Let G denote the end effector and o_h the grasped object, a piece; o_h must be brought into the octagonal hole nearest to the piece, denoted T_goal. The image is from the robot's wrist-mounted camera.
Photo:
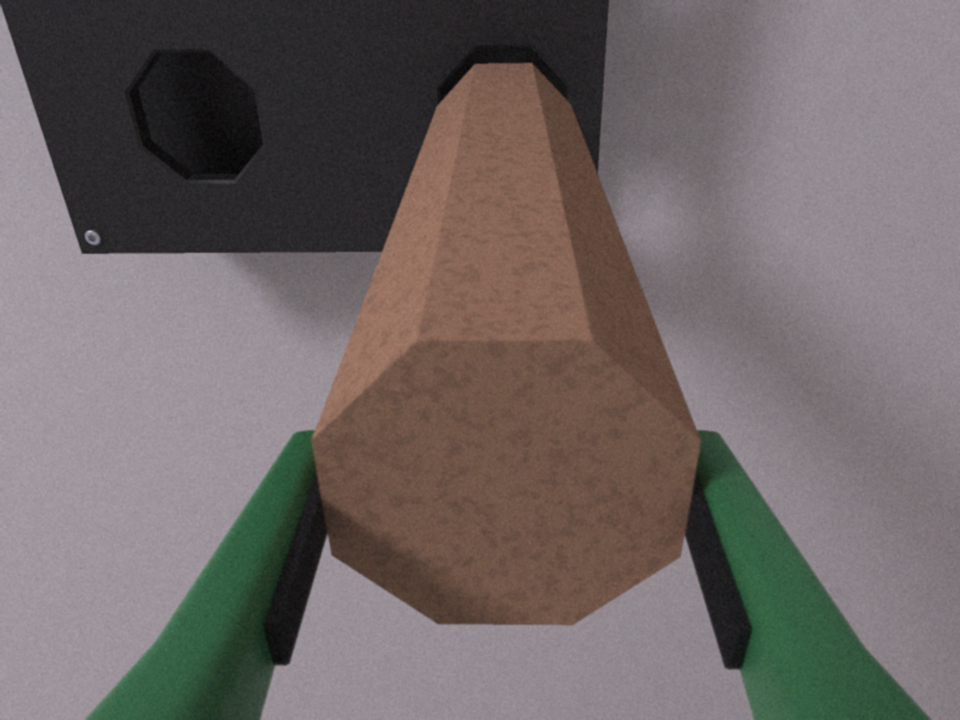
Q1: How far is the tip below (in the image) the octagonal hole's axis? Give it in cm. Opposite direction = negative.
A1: 0.0
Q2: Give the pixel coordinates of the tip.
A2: [503, 133]
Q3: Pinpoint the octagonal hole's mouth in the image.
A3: [503, 115]
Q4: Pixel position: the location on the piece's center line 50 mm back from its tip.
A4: [504, 198]
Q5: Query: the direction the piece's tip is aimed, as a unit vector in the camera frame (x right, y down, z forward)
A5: [0.02, -0.51, 0.86]
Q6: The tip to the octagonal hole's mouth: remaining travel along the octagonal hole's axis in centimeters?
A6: Unclear when looking along the axis: probably 1.3 to 3.5 cm. A look from the side would help.
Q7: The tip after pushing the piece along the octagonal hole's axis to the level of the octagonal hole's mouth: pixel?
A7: [503, 115]
